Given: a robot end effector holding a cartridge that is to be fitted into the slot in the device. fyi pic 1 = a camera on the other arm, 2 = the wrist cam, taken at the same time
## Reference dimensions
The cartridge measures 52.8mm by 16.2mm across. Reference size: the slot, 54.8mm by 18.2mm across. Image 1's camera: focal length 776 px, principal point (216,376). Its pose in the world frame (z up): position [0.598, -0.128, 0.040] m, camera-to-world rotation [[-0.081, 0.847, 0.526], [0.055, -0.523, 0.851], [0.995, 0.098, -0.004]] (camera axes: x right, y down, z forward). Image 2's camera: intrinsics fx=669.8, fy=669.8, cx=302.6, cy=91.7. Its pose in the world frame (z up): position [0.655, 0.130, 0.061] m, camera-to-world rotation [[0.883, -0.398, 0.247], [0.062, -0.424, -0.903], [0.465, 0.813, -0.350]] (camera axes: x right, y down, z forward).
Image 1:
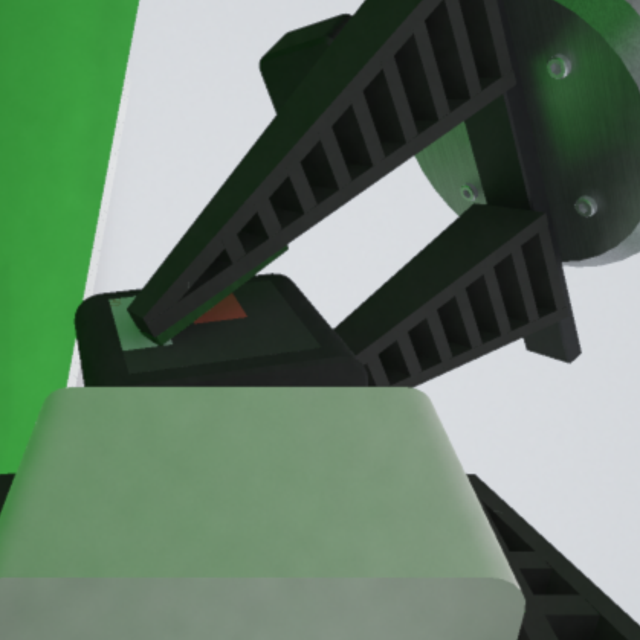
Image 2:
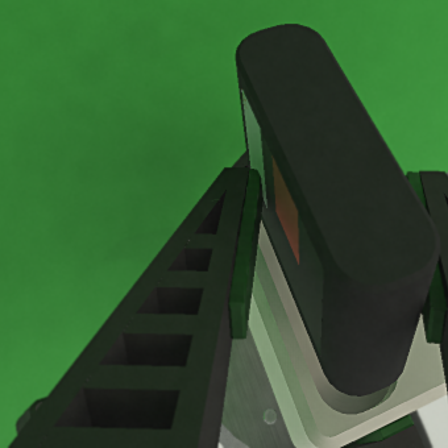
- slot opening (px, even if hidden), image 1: (239,452)
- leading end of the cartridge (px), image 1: (235,411)
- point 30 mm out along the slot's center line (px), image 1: (235,369)
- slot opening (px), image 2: (318,282)
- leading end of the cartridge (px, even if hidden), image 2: (322,266)
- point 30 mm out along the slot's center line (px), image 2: (335,243)
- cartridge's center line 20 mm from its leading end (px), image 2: (323,216)
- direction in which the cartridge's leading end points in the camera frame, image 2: [0.01, 0.65, 0.76]
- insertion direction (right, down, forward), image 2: [-0.08, 0.48, 0.87]
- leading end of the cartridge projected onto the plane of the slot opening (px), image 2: (315,281)
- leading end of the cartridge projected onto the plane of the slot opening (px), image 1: (236,450)
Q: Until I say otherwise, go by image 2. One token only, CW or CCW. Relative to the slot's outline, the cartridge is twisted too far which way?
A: CW
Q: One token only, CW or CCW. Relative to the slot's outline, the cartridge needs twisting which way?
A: CCW
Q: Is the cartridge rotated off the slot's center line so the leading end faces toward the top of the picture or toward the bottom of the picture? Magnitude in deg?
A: 12° down
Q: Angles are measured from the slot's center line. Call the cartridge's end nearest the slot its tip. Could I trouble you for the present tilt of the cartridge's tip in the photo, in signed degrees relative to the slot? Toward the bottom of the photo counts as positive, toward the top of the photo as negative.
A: +12°
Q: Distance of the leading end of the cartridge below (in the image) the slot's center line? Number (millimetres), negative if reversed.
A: -0.2
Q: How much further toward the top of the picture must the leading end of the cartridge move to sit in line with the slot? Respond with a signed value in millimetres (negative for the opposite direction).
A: -0.2
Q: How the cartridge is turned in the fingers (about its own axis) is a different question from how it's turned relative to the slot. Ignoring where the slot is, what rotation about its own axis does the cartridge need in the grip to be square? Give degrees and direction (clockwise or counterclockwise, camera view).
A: 23° clockwise
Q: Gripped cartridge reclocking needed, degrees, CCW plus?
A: -23°
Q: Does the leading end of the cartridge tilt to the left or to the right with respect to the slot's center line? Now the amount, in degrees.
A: 5° right
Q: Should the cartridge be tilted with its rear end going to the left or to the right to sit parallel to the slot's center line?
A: right
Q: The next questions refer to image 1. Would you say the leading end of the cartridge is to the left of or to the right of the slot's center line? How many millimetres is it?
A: 0.4 mm left
